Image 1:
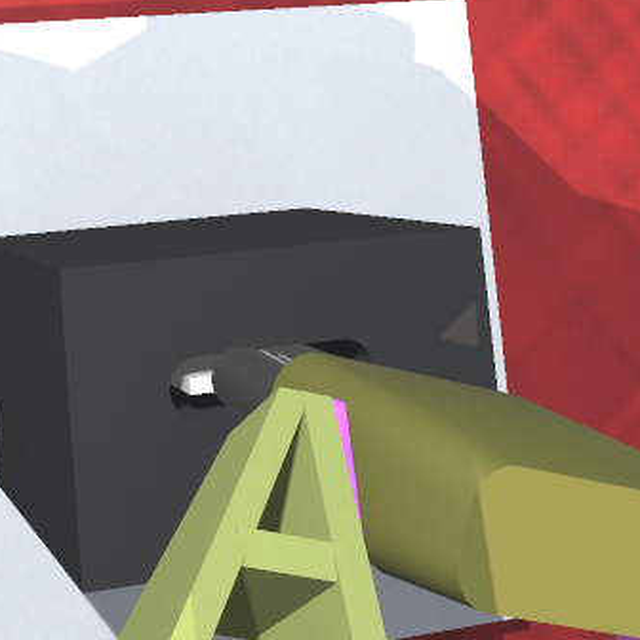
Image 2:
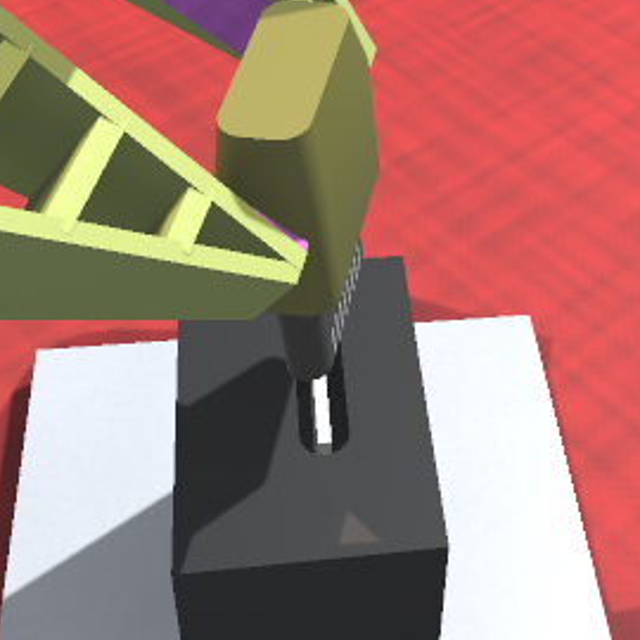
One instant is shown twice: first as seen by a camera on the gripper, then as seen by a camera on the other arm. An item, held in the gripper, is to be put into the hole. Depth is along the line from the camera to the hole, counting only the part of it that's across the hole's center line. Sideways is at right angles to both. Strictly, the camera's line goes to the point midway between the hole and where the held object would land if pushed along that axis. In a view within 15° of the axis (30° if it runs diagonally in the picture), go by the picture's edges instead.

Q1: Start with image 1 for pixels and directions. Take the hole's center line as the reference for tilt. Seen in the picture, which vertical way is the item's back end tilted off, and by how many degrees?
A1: Down, 4°
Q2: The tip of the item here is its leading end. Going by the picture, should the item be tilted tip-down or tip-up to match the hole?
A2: tip-down
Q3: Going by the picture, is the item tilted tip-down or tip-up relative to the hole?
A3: tip-up
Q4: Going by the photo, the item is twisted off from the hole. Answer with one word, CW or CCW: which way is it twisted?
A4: CW
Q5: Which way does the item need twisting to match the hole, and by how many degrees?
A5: Counterclockwise, 18°
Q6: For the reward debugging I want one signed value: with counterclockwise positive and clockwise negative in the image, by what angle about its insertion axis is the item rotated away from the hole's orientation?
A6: -18°
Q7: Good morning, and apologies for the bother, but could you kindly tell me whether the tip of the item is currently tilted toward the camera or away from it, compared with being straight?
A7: Toward
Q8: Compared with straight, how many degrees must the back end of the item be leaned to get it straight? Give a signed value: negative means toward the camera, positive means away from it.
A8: -6°
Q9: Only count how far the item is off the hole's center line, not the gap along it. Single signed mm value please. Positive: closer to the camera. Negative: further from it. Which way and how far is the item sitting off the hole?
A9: 1
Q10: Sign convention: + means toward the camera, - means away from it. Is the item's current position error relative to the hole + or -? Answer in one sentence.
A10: The error is +.
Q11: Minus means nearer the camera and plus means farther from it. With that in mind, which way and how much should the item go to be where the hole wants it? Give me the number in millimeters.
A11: +1 mm
